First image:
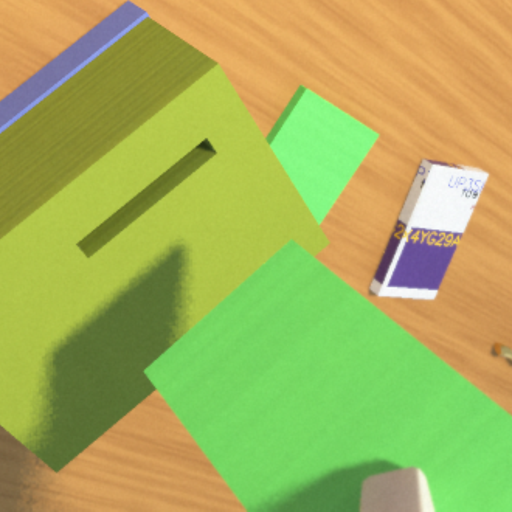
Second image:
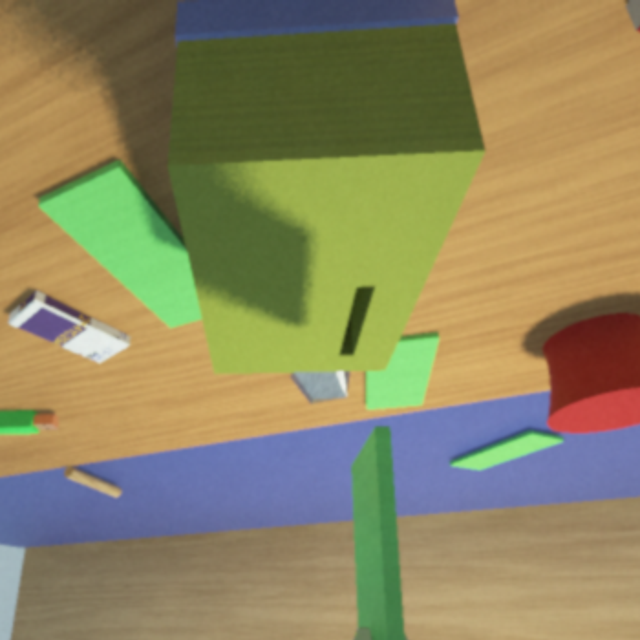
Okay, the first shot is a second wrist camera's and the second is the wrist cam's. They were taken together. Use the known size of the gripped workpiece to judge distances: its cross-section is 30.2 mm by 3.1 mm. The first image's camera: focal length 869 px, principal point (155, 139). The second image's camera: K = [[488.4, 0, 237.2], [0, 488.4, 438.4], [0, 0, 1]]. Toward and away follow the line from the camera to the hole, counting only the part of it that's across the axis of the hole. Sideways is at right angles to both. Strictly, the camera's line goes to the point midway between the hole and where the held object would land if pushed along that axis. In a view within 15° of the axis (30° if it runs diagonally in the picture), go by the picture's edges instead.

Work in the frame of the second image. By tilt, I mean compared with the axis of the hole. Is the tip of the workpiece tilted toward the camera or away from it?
toward
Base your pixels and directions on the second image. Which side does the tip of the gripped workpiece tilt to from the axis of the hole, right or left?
Right
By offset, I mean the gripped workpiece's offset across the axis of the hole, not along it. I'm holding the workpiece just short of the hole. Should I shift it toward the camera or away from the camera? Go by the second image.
I should shift it away from the camera.
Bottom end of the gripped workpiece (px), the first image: (222, 309)
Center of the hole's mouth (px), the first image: (147, 198)
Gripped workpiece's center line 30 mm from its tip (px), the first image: (343, 435)
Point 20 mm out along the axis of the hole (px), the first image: (193, 249)
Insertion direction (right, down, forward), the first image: [-0.40, -0.38, 0.84]
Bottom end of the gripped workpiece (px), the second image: (368, 448)
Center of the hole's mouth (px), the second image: (355, 325)
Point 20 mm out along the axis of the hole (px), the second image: (361, 394)
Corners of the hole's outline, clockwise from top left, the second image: (356, 286), (375, 286), (353, 355), (338, 356)
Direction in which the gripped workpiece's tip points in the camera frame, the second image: [0.03, -0.95, 0.31]
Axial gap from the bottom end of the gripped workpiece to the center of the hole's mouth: 35 mm
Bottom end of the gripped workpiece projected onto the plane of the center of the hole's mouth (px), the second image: (356, 318)
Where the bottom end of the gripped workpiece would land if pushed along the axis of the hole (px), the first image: (135, 207)
